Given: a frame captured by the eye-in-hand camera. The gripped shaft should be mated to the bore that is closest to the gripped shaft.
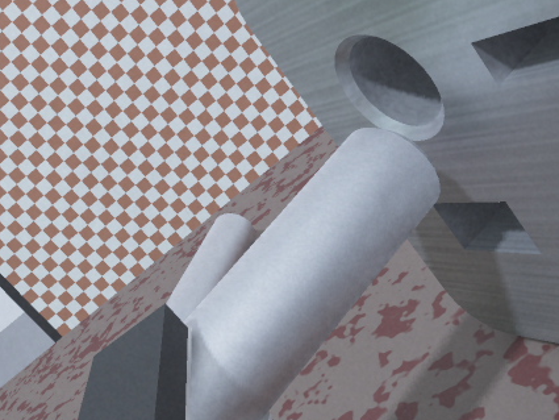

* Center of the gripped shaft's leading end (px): [397, 162]
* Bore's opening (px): [386, 89]
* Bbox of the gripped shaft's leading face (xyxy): [360, 129, 436, 194]
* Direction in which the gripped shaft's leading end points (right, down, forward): [0.65, -0.70, 0.31]
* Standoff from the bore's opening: 0.71 cm
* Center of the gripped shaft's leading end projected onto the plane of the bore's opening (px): [419, 138]
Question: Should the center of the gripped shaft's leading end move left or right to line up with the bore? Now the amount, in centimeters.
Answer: 1.10 cm left
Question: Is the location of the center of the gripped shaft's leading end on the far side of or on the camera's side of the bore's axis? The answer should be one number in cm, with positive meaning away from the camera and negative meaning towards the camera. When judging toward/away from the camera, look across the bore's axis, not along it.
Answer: 0.48
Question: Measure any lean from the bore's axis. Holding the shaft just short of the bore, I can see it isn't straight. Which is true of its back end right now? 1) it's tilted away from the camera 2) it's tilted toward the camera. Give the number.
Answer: 2
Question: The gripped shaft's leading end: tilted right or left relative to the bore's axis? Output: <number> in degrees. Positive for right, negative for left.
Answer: -2
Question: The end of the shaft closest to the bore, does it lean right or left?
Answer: It leans left.
